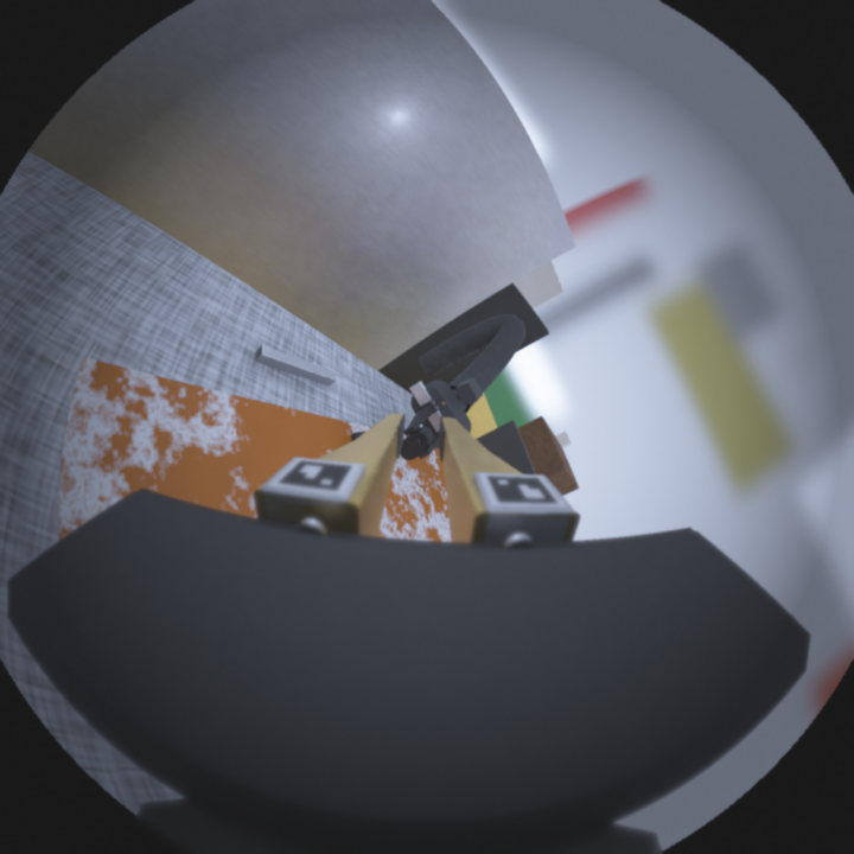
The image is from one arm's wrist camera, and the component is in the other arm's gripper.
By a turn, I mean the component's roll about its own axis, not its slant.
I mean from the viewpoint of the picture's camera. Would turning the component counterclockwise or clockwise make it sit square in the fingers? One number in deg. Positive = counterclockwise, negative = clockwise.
-15
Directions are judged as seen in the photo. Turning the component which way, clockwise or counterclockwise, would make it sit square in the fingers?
Clockwise
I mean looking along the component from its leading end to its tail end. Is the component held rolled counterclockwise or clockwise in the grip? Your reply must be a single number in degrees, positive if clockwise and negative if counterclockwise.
-15
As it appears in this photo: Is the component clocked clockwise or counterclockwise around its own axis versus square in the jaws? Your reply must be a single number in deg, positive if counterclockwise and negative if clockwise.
15
